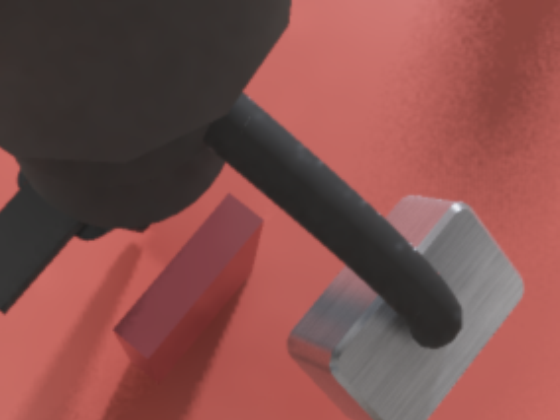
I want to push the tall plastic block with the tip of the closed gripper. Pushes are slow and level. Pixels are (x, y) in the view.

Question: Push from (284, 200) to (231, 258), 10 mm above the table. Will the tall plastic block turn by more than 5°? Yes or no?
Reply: No
